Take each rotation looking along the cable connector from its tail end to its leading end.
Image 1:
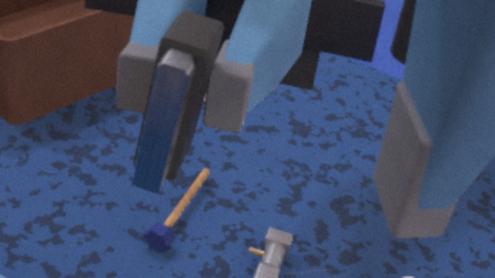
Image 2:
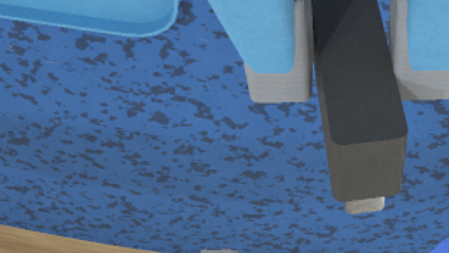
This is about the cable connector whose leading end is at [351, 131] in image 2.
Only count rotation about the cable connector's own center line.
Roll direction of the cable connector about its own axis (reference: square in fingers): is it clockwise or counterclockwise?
counterclockwise
